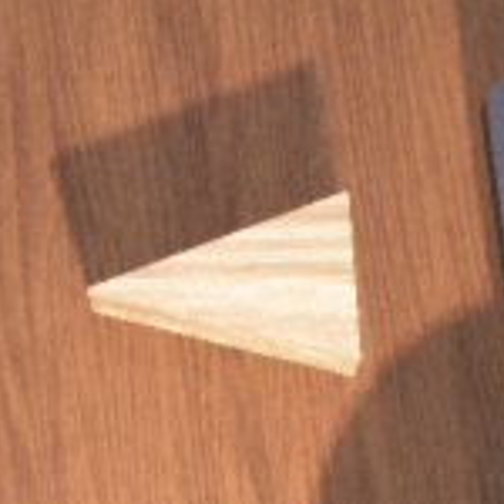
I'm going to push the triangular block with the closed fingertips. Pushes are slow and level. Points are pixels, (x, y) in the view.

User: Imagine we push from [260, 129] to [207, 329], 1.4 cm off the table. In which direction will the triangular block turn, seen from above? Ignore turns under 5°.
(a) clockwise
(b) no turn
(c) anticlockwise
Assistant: c

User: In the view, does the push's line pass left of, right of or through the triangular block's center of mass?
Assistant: Left of it

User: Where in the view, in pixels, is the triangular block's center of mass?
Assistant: [263, 290]

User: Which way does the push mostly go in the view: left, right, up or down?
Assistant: down
